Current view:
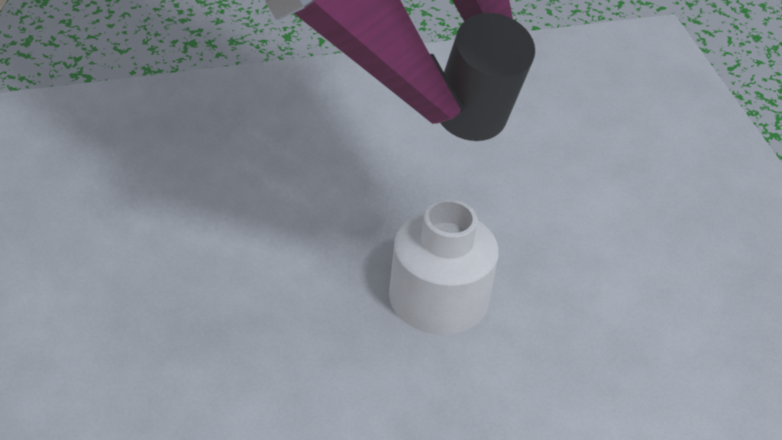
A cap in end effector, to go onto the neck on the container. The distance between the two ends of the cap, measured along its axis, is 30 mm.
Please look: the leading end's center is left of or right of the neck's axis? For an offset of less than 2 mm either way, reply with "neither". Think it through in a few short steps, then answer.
Leading end at [470, 110], neck at [450, 217]
Gap along the axis ≈ 40.4 mm
Pushed straight on, it lands at [455, 211]
Its miss has a component of 3.7 px right
Scale that way ≈ 3.29 px/mm
Offset = 3.7 / 3.29 = 1.1 mm
So: neither
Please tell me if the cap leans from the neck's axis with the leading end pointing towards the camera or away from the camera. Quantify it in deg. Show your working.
Leading end at [470, 110]
20 mm back along its center line: [487, 67]
If it were straight, that would be at [479, 54]
The difference has a component of 9.8 px towards the camera
At about 2.25 px/mm, that's 9.8 / 2.25 = 4.4 mm
Its top leans asin(4.4 / 20) = 13° that way, so its leading end points away from the camera
So: Away, 13 degrees
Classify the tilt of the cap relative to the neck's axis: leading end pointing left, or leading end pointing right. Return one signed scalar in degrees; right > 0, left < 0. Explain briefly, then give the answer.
Leading end at [470, 110]
20 mm back along its center line: [487, 67]
If it were straight, that would be at [479, 54]
The difference has a component of 9.8 px right
At about 3.7 px/mm, that's 9.8 / 3.7 = 2.6 mm
Its top leans asin(2.6 / 20) = 7° that way, so its leading end points left
So: -7
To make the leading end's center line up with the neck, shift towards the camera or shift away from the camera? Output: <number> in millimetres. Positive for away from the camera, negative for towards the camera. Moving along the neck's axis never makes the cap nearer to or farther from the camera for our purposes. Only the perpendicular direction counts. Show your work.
Leading end at [470, 110], neck at [450, 217]
Gap along the axis ≈ 40.4 mm
Pushed straight on, it lands at [455, 211]
Its miss has a component of 6.1 px away from the camera
Scale that way ≈ 2.29 px/mm
Offset = 6.1 / 2.29 = 2.7 mm
So: -2.7
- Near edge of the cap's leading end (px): [465, 140]
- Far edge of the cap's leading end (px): [476, 81]
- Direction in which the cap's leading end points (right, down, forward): [-0.17, 0.51, 0.84]
